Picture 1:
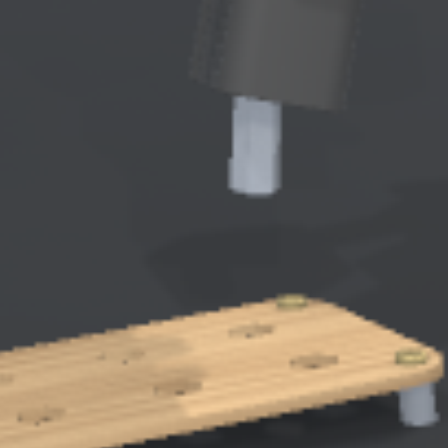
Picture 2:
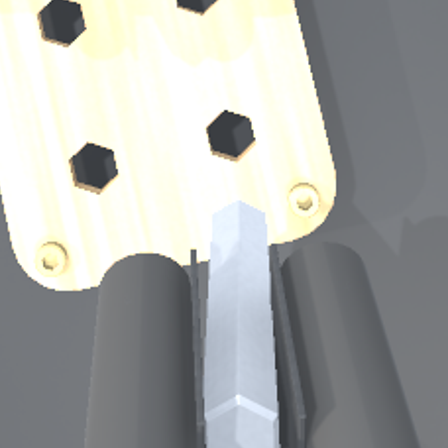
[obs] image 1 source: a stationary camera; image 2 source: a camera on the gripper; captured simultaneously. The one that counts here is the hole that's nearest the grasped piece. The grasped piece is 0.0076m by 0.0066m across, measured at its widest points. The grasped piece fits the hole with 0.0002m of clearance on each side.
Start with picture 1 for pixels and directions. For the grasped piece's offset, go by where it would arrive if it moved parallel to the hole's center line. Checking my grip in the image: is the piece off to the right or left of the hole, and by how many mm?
Right, 3 mm
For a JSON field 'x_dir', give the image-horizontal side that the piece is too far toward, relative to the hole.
right
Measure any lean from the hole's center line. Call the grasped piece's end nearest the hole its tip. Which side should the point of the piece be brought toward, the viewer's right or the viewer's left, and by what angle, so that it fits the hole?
The viewer's right, 10°
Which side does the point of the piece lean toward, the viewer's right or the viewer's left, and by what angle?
The viewer's left, 10°
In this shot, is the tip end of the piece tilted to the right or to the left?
It's tilted to the left.
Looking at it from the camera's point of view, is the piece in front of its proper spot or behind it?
behind
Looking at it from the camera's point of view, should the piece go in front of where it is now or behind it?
front
